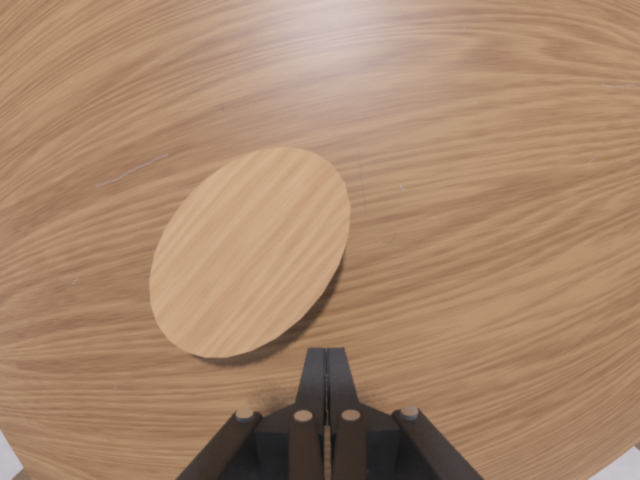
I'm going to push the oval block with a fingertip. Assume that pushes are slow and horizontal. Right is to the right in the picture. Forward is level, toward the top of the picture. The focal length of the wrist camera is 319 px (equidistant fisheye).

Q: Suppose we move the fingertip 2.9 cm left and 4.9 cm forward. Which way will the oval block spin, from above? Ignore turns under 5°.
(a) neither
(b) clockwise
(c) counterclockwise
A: a

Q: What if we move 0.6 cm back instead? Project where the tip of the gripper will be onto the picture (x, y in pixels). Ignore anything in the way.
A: (326, 383)
